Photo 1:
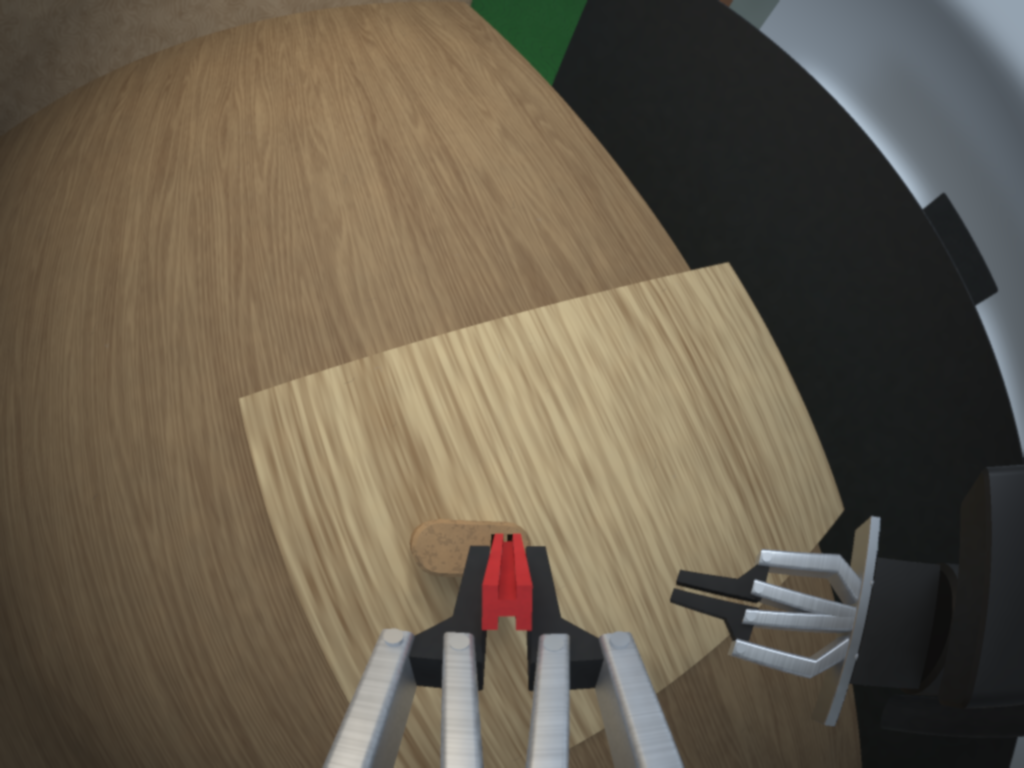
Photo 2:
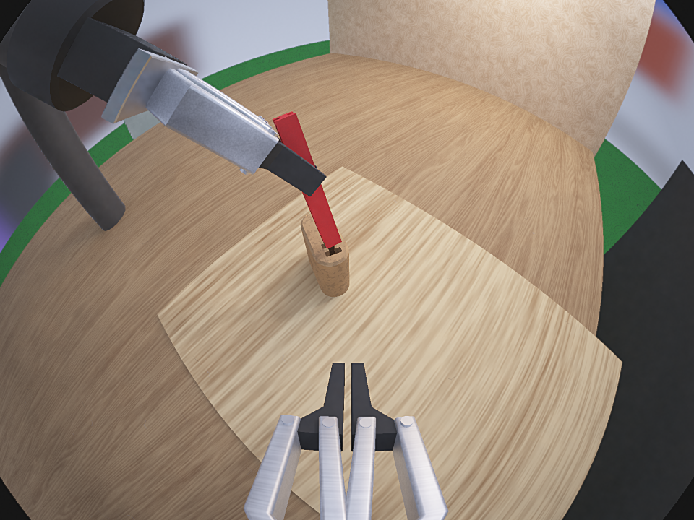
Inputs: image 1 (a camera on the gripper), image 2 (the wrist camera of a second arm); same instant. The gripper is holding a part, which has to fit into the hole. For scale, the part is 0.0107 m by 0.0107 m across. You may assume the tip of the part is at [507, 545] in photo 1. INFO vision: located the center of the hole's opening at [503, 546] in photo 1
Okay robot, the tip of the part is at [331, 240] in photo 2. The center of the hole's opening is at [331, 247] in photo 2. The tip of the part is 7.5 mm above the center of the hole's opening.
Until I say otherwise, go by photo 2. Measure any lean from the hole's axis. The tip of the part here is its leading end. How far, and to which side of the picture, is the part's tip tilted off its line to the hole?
11.6° to the right

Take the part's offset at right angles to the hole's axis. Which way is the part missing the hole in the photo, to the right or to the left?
It's missing it to the right.

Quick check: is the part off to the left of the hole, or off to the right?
It's off to the right.

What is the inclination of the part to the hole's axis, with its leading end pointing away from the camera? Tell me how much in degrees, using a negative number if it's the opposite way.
-11.6

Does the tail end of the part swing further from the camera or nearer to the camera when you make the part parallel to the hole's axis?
Nearer

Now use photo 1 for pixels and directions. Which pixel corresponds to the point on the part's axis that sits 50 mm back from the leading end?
[507, 572]

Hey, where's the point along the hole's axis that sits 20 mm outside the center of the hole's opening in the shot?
[515, 548]

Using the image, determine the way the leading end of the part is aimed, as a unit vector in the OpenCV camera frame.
[0.01, 0.24, 0.97]

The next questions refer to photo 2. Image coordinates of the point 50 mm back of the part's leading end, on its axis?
[306, 175]

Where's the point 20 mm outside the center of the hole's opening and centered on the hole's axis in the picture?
[329, 229]

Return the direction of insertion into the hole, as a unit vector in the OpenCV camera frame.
[0.02, 0.55, 0.84]

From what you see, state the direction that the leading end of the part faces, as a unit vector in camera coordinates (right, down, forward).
[0.24, 0.67, 0.71]

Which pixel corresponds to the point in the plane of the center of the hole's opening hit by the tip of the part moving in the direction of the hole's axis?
[332, 247]

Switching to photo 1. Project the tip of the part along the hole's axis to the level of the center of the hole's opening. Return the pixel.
[503, 545]

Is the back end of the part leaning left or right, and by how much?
Left, 14.3°

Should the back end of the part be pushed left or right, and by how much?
Right, 14.3°
